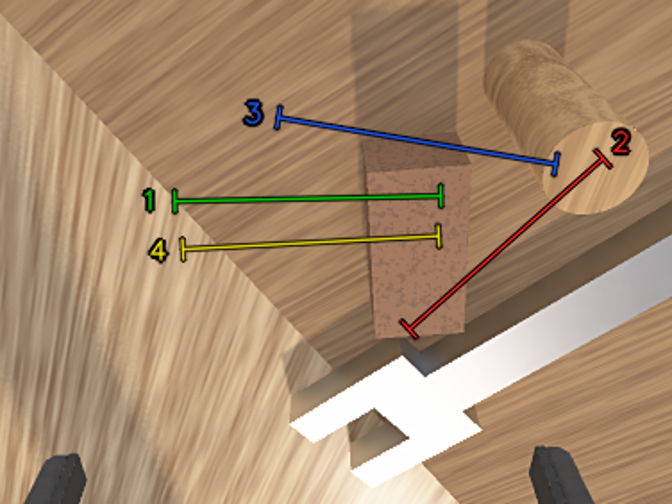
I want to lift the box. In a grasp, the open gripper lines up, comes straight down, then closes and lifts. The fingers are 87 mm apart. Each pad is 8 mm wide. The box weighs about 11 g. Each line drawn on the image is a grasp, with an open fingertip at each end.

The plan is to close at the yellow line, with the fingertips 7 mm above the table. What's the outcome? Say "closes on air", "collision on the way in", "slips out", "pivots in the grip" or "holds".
collision on the way in
